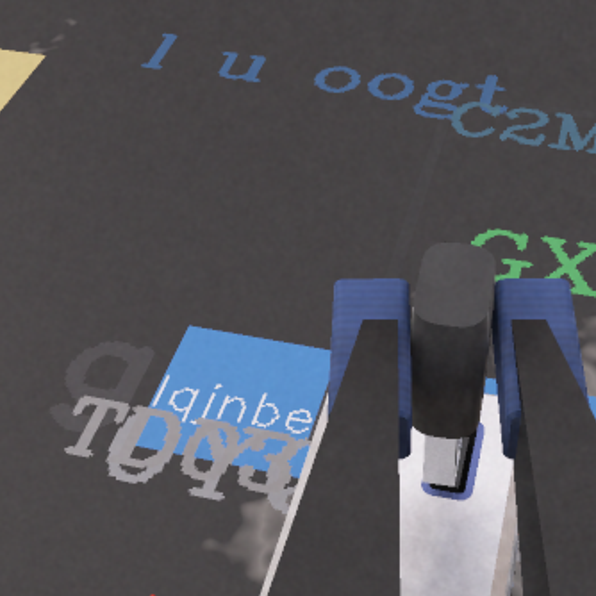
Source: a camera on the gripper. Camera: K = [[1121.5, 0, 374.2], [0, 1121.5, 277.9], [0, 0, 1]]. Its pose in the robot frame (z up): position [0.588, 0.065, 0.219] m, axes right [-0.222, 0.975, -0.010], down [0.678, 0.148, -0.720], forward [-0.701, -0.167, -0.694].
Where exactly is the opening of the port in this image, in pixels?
[453, 456]
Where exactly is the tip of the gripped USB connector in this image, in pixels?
[444, 450]
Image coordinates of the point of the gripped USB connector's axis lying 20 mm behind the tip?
[450, 356]
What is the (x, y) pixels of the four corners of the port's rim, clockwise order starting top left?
[444, 421], [478, 426], [464, 494], [428, 488]
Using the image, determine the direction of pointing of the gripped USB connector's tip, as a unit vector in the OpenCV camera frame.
[0.00, 0.72, 0.70]
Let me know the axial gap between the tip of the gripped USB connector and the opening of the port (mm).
8.2
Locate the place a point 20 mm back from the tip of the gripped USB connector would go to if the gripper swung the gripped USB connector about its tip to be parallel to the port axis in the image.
[449, 355]
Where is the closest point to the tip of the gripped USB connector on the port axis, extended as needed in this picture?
[456, 422]
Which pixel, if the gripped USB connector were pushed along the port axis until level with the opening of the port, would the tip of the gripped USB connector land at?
[442, 485]
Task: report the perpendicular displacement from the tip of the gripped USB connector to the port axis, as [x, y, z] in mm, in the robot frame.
[-5.4, 0.7, 0.0]
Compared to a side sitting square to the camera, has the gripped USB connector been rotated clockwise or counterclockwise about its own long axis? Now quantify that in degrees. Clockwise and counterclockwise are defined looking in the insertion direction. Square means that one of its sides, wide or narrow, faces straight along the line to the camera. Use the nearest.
5° clockwise
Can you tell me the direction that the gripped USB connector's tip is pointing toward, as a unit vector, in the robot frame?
[0.00, -0.01, -1.00]
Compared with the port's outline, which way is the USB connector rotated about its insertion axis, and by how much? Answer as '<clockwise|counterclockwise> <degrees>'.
counterclockwise 2
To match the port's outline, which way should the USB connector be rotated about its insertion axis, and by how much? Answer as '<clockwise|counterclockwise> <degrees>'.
clockwise 2
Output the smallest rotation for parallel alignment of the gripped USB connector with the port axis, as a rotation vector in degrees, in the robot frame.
[0, 0, 0]
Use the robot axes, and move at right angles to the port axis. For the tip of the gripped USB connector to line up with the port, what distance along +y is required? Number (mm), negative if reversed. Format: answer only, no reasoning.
0.7
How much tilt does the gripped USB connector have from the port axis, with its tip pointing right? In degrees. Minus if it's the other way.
0
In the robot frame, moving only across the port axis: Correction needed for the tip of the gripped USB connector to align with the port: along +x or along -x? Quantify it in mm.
5.4 mm -x
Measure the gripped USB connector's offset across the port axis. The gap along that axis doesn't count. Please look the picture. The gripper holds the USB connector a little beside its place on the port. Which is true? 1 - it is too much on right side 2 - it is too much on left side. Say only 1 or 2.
2
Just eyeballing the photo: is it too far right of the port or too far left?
It's too far left.
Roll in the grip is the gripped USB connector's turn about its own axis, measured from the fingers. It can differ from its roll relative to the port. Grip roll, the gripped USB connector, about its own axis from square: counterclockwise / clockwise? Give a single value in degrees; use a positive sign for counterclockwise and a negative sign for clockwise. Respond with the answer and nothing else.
-10
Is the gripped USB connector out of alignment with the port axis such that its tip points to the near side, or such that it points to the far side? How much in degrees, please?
0°
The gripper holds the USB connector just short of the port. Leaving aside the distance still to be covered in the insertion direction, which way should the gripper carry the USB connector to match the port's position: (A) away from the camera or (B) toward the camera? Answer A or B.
A
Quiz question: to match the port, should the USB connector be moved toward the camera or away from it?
Away from it
